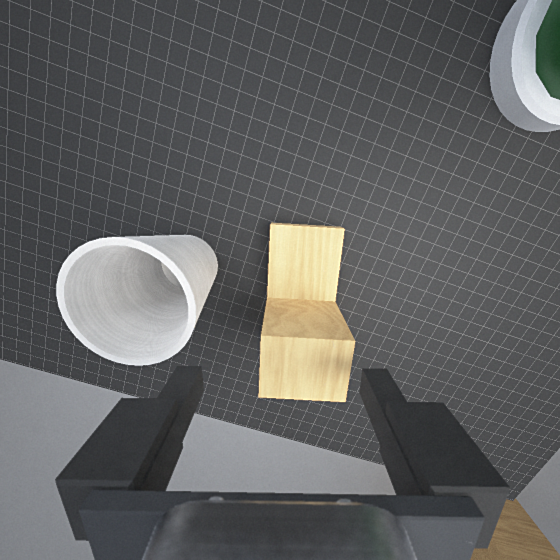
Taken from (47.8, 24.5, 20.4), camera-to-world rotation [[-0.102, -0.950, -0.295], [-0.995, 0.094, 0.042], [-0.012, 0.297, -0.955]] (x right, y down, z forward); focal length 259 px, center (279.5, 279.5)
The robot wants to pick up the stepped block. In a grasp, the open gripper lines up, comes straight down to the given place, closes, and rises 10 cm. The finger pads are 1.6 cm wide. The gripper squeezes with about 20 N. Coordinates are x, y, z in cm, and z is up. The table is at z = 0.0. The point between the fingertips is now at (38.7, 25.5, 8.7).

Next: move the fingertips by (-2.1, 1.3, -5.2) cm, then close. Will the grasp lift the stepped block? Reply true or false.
false

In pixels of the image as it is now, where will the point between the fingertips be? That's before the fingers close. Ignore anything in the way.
(267, 357)

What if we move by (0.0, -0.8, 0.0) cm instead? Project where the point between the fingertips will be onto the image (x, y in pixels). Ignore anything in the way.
(296, 376)

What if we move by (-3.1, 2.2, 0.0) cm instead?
(249, 425)
